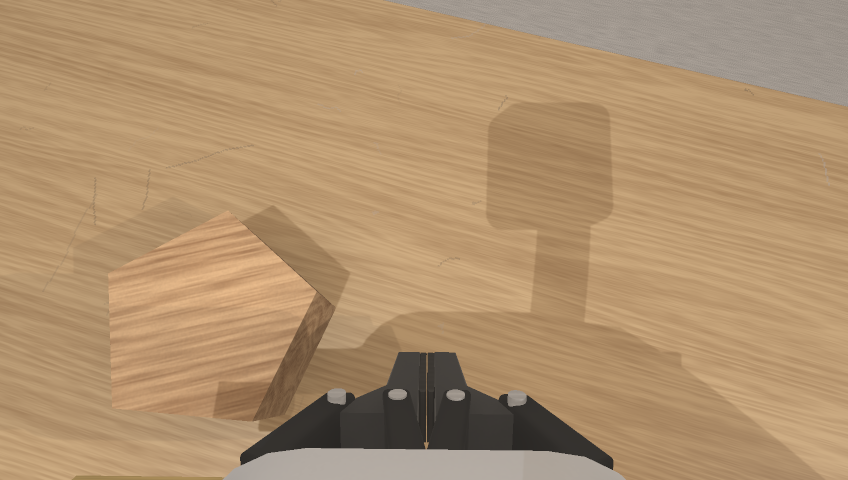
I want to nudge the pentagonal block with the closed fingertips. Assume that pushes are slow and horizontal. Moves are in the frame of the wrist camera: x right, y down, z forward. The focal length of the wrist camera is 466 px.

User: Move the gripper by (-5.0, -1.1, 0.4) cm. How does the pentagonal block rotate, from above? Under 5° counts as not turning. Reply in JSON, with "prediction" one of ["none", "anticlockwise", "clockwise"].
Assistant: {"prediction": "none"}

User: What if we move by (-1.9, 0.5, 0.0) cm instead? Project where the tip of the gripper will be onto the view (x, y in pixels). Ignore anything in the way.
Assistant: (366, 390)

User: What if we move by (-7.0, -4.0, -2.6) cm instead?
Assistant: (158, 249)

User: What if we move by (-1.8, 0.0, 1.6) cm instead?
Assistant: (375, 362)

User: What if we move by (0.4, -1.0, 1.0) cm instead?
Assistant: (439, 336)
